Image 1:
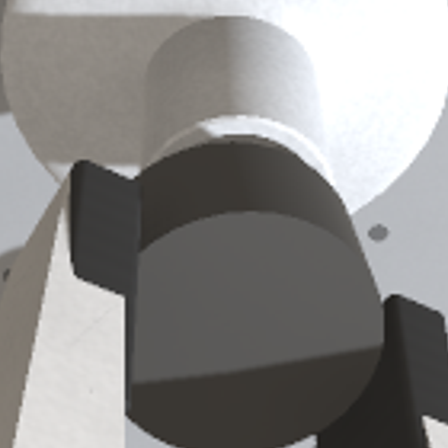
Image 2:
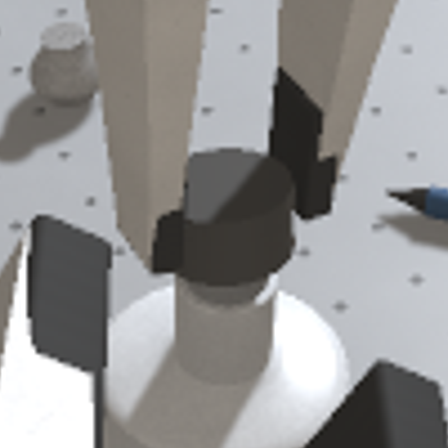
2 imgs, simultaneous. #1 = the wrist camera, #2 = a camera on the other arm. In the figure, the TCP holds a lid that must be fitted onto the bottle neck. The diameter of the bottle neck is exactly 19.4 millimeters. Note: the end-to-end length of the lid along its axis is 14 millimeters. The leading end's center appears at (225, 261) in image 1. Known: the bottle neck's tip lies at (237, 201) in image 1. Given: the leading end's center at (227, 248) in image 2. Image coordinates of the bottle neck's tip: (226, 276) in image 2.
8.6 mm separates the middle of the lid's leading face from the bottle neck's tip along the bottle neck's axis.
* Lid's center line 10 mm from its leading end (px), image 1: (237, 316)
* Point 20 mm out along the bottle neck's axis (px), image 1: (245, 336)
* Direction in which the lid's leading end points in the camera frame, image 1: [-0.14, -0.51, 0.85]
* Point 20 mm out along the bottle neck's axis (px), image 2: (230, 195)
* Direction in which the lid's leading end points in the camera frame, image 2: [0.04, 0.78, 0.62]
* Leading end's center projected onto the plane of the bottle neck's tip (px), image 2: (225, 281)
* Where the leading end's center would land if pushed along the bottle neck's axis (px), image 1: (222, 206)
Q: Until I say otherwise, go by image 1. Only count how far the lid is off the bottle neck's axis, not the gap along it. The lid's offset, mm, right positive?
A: -1.5 mm
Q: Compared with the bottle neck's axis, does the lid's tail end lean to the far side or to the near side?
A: Near side
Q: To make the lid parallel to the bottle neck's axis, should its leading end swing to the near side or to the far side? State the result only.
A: Near side
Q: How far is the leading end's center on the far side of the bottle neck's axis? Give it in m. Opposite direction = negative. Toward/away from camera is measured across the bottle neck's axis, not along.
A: 0.0006
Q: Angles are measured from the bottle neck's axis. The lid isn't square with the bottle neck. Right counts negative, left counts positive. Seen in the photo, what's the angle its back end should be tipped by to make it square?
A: 4.8°
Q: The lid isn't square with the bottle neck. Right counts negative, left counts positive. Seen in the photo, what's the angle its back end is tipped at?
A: -4.8°
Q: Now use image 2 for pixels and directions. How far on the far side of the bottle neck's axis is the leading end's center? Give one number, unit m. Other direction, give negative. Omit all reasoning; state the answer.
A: -0.0016
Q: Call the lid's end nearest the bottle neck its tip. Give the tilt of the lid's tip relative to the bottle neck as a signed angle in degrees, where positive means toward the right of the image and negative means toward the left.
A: +5.5°
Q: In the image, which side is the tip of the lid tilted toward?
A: Right
